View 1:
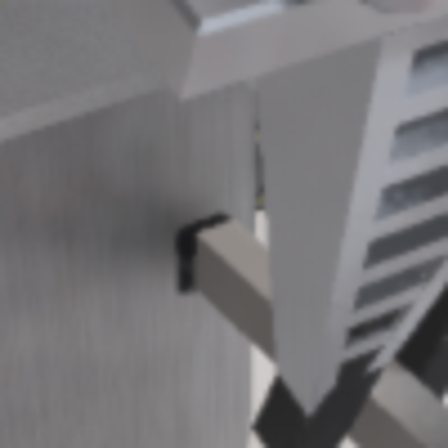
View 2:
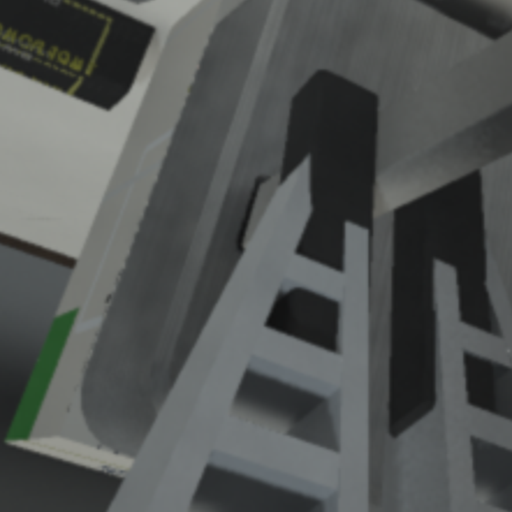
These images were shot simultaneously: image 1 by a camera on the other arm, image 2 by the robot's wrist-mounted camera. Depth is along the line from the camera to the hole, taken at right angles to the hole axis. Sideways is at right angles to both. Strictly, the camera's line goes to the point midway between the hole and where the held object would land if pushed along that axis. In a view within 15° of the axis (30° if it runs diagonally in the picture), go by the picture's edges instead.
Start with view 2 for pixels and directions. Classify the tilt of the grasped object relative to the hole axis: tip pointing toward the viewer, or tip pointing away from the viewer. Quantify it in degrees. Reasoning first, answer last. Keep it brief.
If it were straight, the grasped object would be seen about 27° from end-on
It's seen about 29° from end-on
Its tail end leans 29 - 27 = 2° away from the viewer, so its tip points toward the viewer
Answer: Toward, 2°

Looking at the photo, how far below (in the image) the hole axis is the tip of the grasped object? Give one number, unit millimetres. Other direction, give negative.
0.1

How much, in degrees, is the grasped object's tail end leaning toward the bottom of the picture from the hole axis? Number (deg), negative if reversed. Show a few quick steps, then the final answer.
Tip at [270, 223]
50 mm back along its center line: [477, 110]
If it were straight, that would be at [473, 137]
The difference has a component of 23.2 px toward the top of the picture
At about 9.79 px/mm, that's 23.2 / 9.79 = 2.4 mm
Its tail end leans asin(2.4 / 50) = 3° that way, so its tip points toward the bottom of the picture
Answer: -3
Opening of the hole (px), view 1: [203, 254]
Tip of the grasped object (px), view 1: [214, 253]
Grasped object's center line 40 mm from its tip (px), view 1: [410, 436]
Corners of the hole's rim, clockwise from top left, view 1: [178, 230], [227, 212], [227, 277], [180, 295]
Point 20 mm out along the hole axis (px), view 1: [291, 330]
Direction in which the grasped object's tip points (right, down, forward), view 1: [-0.45, -0.55, 0.70]
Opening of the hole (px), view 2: [271, 221]
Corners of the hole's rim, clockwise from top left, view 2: [259, 175], [305, 194], [285, 268], [236, 249]
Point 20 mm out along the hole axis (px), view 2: [338, 193]
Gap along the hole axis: 1.5 mm
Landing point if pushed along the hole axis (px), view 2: [265, 225]
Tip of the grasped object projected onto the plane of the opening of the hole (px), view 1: [208, 248]
